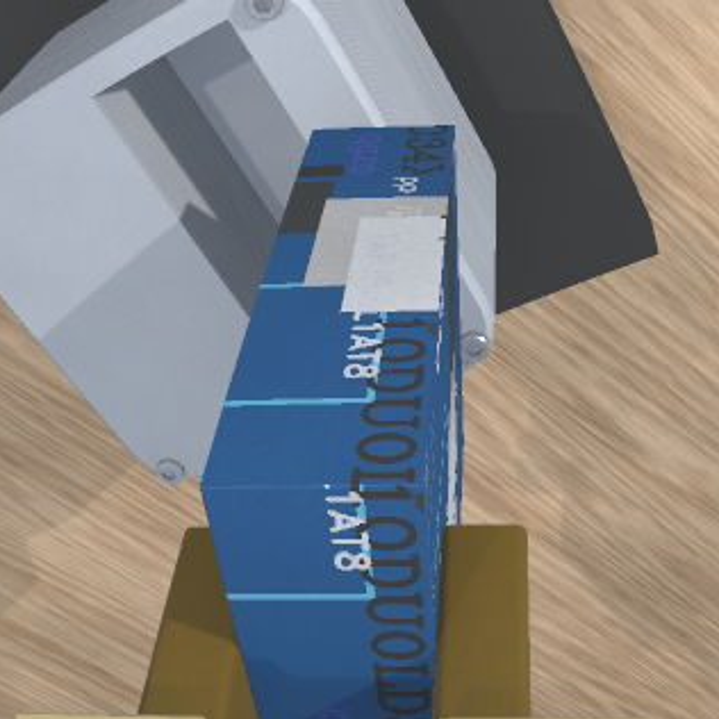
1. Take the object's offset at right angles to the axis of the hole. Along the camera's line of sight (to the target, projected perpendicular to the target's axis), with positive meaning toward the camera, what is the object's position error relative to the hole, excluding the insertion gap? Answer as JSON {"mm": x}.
{"mm": -4.5}
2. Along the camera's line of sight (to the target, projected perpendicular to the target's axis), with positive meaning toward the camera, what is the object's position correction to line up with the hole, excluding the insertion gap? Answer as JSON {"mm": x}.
{"mm": 4.5}
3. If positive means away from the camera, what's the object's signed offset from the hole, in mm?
+4.5 mm
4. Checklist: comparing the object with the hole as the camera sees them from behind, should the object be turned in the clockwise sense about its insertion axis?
No
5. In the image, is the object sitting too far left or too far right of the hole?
Right
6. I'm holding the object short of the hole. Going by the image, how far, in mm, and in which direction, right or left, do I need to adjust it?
22.4 mm, left
